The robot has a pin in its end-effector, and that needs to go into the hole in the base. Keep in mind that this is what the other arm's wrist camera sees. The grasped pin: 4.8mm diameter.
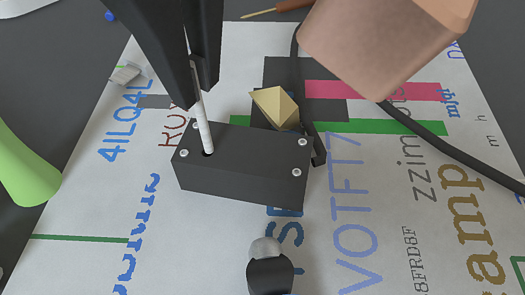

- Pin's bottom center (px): [209, 150]
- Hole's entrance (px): [207, 151]
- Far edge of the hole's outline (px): [206, 147]
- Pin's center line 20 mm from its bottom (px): [203, 124]
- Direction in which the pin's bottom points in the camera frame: [0.03, 0.62, 0.79]
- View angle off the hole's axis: 39 degrees
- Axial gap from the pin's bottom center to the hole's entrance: 1.6 mm
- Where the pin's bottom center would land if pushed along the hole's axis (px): [209, 152]
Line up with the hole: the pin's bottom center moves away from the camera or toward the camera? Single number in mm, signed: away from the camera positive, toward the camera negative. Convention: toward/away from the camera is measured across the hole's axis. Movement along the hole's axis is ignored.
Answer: 0.5
